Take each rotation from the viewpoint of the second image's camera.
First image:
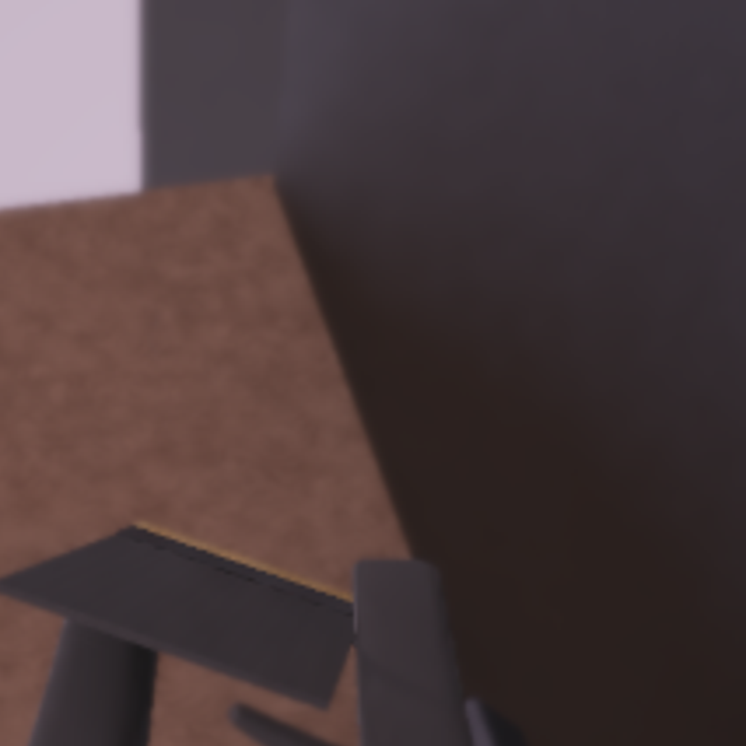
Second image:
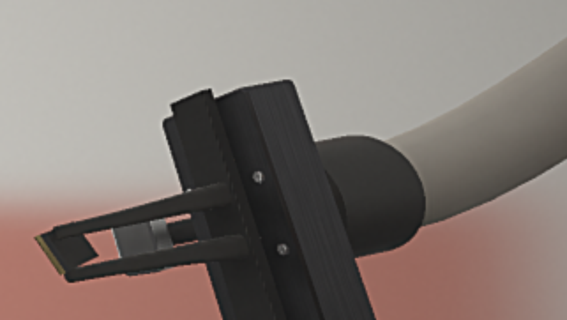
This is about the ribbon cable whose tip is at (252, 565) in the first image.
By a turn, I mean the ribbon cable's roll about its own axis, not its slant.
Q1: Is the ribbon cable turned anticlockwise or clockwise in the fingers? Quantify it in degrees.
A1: anticlockwise, 19°
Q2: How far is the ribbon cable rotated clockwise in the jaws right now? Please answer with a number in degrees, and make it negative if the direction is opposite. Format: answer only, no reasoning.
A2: -19
